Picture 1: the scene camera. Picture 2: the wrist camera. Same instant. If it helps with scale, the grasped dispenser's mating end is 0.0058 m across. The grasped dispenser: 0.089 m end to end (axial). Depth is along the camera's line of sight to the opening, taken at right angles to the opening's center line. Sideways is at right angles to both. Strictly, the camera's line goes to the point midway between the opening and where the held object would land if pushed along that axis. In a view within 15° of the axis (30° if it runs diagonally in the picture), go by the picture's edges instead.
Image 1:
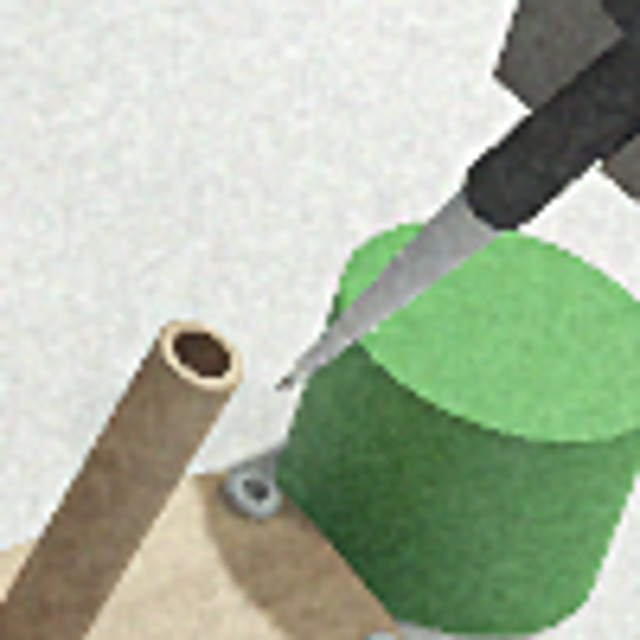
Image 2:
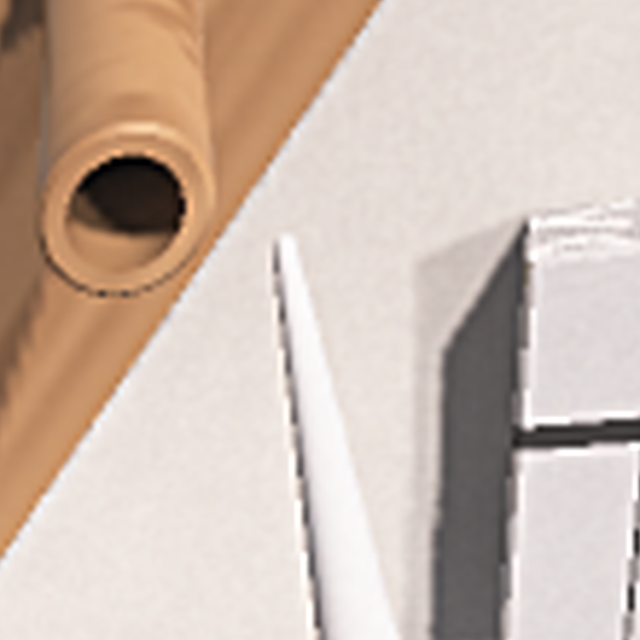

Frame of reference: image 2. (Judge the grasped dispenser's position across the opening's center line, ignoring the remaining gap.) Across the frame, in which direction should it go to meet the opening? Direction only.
left
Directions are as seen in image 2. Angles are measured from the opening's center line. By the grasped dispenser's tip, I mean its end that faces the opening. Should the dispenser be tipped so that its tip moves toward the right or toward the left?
Its tip should move toward the right.
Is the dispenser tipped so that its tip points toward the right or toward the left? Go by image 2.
Its tip points toward the left.
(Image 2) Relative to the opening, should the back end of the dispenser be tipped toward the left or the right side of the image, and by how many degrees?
Toward the left side, 4 degrees
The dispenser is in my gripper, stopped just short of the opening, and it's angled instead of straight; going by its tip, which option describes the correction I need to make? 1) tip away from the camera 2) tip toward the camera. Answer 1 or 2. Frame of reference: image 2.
1
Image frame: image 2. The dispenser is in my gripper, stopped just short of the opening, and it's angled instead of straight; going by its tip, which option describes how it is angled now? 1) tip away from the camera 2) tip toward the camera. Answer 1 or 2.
2
